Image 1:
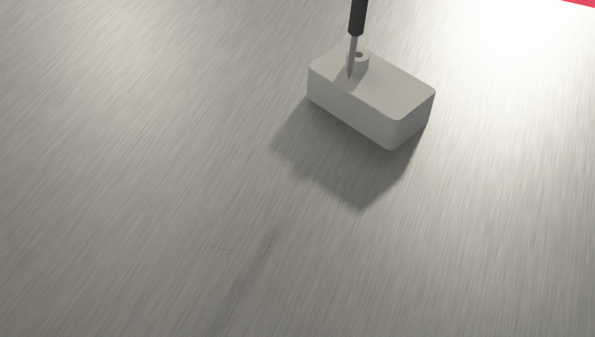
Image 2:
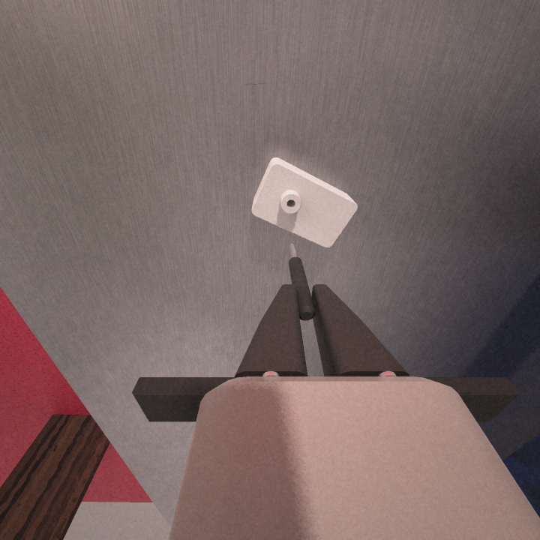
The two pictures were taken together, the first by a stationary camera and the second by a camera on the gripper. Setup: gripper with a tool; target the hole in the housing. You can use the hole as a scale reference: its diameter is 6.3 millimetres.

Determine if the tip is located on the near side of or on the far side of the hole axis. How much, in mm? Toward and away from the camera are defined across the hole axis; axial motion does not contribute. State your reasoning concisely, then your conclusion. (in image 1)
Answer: Image 1: tip at (348, 79), hole at (358, 54)
Image 2: tip at (291, 243), hole at (291, 204)
Let g be the gap along the axis, d the offset away from image 1's camera, and s the offset to the right in image 1
s ≈ -4.0 mm
In image 1 it looks -15.3 mm out along the axis: 0.8 g + 0.6 d = -15.3
In image 2 it looks 29.1 mm out along the axis: 0.32 g - 0.94 d + 0.1 s = 29.1
Solving: g = 3.5 mm, d = -30.2 mm
=> 30.2 mm to the near side
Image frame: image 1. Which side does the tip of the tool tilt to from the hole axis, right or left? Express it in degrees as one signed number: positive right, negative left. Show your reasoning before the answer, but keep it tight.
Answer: Tip at (348, 79)
50 mm back along its center line: (359, 5)
If it were straight, that would be at (357, 8)
The difference has a component of 1.6 px right
At about 1.82 px/mm, that's 1.6 / 1.82 = 0.9 mm
Its back end leans asin(0.9 / 50) = 1° that way, so its tip points left
=> -1
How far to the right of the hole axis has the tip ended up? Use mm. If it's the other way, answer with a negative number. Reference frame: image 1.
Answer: -4.0
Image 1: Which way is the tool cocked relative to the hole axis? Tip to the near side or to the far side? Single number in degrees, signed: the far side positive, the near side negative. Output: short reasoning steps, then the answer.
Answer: If it were straight, the tool would be seen about 51° from end-on
It's seen about 55° from end-on
Its back end leans 55 - 51 = 4° to the far side, so its tip points to the near side
=> -4
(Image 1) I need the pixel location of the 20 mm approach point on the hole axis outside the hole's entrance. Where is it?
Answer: (361, 28)
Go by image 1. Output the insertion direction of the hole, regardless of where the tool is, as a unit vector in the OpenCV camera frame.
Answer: [-0.04, 0.68, 0.73]
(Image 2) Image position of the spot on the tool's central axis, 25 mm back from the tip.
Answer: (294, 257)
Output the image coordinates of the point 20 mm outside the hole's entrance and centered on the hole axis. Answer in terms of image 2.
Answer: (293, 213)
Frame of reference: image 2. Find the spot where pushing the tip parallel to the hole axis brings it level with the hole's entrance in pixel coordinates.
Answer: (290, 241)
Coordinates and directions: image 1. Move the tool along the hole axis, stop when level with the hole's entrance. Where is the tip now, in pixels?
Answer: (347, 83)
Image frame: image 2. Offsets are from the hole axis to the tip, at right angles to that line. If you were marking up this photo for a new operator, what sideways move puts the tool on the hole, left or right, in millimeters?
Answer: Right, 5.6 mm
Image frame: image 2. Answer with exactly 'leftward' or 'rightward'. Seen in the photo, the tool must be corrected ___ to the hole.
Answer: rightward
